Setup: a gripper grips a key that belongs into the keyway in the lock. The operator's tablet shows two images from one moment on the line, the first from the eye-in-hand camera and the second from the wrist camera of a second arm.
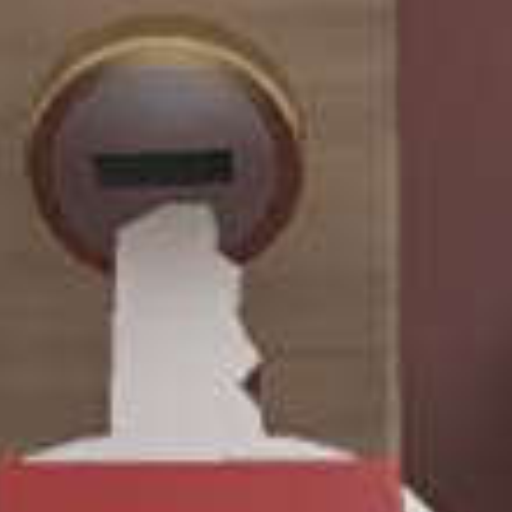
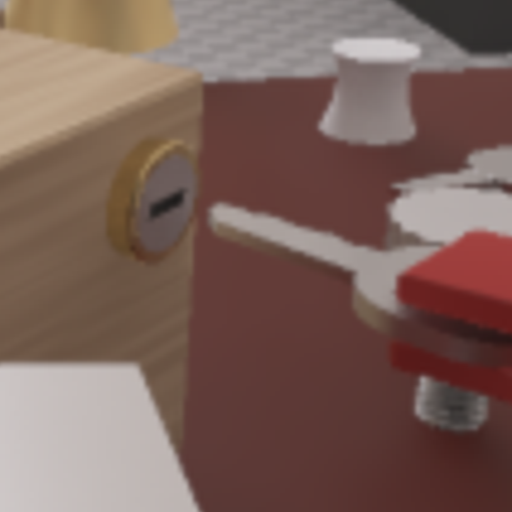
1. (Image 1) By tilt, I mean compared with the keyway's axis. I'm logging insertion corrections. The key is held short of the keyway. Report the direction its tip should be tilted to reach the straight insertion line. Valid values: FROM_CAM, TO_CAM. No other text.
FROM_CAM
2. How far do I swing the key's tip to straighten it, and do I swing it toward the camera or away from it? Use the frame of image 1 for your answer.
3.8°, away from the camera
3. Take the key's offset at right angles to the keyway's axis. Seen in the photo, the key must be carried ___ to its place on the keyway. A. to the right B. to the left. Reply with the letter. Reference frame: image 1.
B
